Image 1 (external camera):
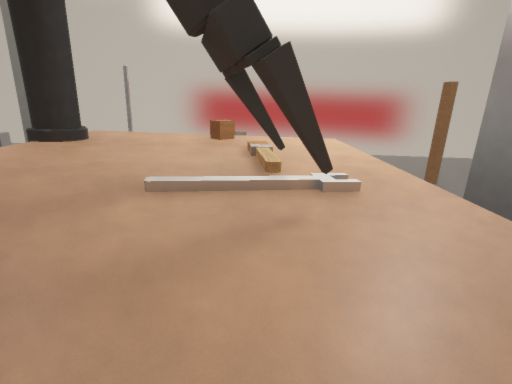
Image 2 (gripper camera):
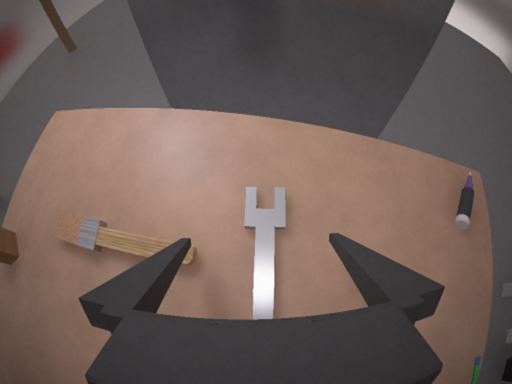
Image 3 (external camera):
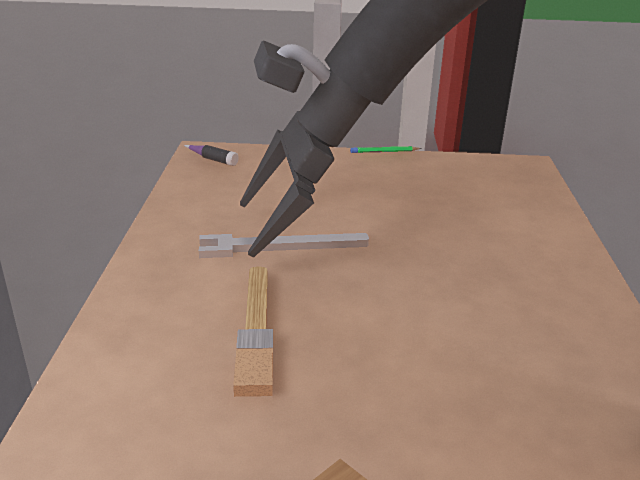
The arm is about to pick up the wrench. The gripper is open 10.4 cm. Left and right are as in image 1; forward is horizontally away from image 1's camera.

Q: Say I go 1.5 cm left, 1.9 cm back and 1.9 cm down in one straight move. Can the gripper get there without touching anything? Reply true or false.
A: true
